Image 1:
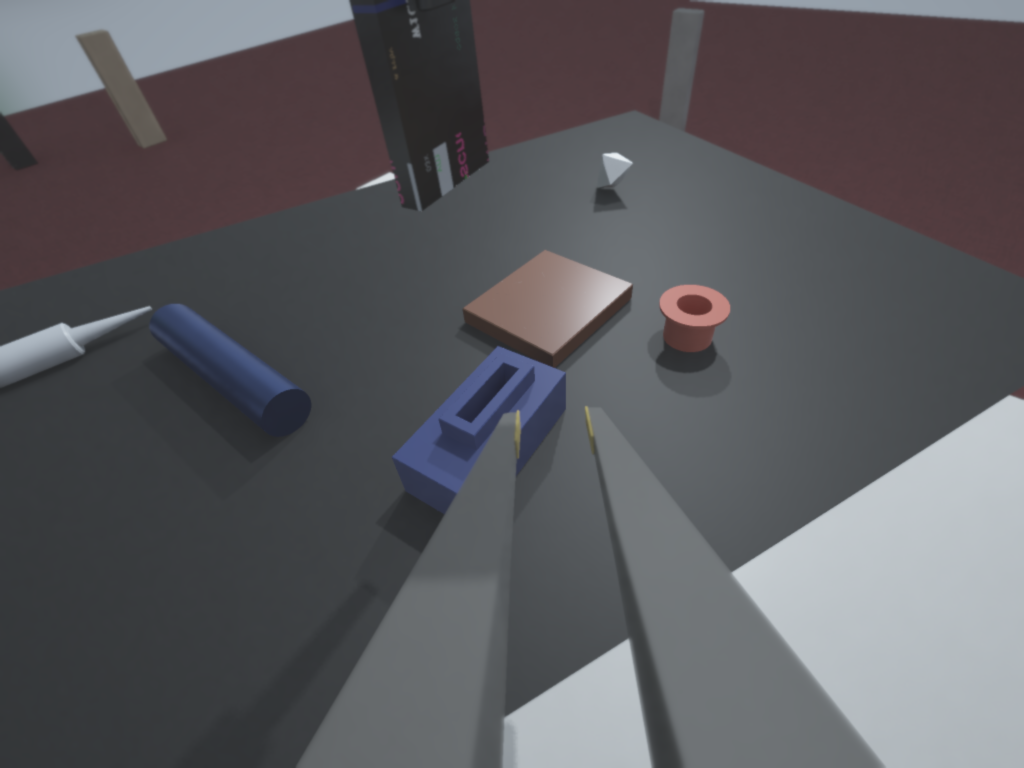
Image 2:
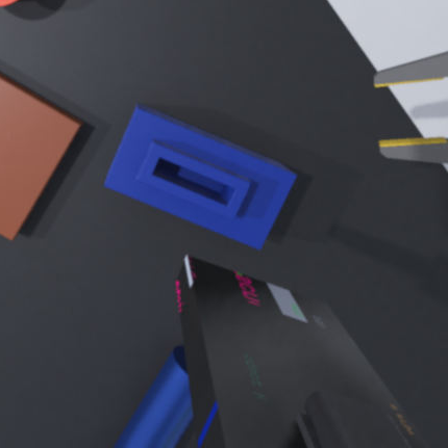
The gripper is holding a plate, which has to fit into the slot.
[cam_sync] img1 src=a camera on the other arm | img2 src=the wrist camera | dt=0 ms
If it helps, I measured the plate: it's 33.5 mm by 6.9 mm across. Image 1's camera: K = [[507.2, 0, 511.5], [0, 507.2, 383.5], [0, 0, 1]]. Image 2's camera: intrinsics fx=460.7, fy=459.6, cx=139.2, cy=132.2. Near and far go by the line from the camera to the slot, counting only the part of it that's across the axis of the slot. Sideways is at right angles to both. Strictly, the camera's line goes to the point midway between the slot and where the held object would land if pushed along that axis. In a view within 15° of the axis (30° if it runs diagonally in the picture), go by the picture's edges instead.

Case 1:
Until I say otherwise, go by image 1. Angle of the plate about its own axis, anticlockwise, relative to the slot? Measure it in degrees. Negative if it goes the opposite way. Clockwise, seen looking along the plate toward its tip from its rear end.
2.8
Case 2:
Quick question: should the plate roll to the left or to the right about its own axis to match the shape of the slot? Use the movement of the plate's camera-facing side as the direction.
Left
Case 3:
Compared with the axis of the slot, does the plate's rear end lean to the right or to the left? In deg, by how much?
0.9° left
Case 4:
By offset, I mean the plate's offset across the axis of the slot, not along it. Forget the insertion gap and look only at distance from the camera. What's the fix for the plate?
Move it away from the camera.
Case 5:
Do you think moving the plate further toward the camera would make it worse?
Yes
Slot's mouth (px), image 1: [488, 391]
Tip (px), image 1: [448, 183]
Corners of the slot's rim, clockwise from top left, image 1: [503, 362], [518, 368], [471, 422], [455, 415]
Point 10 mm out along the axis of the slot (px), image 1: [485, 374]
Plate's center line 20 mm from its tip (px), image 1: [434, 107]
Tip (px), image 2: [251, 292]
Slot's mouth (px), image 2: [194, 182]
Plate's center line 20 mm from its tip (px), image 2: [276, 349]
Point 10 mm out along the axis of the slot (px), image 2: [197, 188]
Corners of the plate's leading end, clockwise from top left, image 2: [186, 254], [326, 303], [313, 329], [175, 281]
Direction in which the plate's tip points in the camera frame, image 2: [0.01, -0.17, 0.98]
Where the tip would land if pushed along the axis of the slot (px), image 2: [200, 185]
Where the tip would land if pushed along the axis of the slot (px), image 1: [483, 395]
